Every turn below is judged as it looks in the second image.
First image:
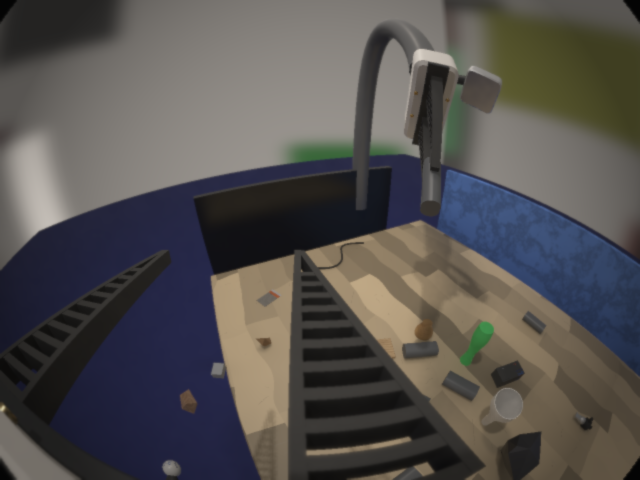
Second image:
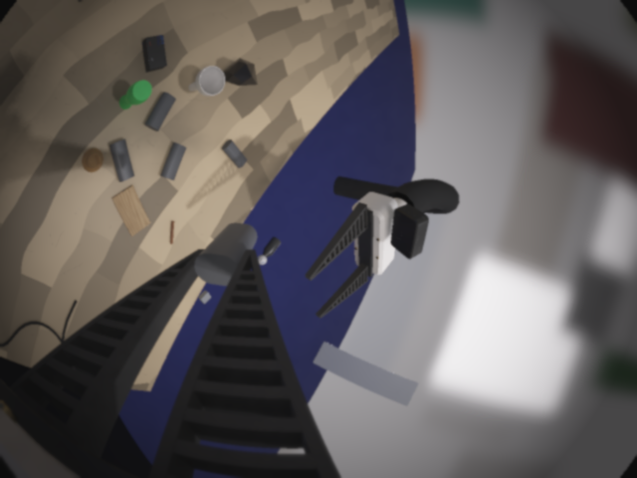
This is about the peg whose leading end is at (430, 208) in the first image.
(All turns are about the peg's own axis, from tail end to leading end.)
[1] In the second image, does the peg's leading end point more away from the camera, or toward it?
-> Away
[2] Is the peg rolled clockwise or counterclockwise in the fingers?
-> Clockwise
